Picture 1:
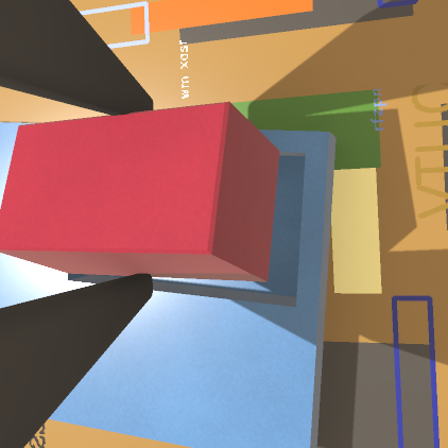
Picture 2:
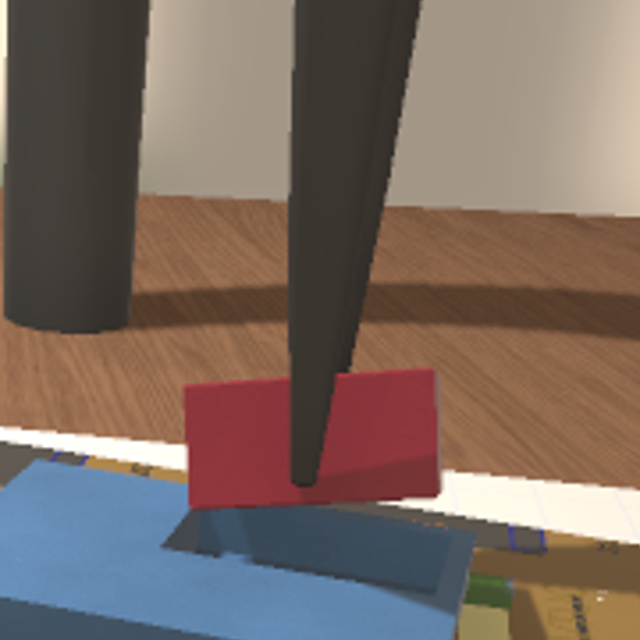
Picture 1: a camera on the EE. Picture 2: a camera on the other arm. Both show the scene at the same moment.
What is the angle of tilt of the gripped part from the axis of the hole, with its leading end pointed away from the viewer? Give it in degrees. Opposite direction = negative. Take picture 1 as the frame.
-10
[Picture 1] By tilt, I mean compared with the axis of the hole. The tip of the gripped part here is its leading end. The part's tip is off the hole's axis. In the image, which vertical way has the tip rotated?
Down
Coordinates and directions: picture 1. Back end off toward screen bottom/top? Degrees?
Toward screen top, 18°
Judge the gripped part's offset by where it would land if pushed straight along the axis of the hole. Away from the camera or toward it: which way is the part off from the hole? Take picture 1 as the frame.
toward
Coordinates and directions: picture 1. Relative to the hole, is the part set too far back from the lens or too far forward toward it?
Too far forward toward the lens, 0.9 mm.
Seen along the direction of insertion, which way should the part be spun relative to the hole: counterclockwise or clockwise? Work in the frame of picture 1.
It should be spun clockwise.
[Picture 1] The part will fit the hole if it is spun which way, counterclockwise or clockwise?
clockwise
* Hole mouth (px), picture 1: (179, 220)
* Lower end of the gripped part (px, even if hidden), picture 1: (168, 216)
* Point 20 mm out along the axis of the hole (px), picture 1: (150, 223)
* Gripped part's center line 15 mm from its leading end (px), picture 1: (135, 199)
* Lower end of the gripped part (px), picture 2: (319, 502)
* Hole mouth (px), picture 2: (310, 541)
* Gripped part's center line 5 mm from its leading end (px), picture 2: (318, 481)
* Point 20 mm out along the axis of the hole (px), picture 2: (320, 462)
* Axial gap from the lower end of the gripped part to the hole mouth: 9.8 mm
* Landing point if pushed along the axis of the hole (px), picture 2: (314, 540)
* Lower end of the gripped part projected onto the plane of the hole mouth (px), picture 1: (182, 215)
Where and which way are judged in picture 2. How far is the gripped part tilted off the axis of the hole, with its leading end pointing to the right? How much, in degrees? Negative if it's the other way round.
9
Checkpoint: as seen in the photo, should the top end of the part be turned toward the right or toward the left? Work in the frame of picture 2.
right
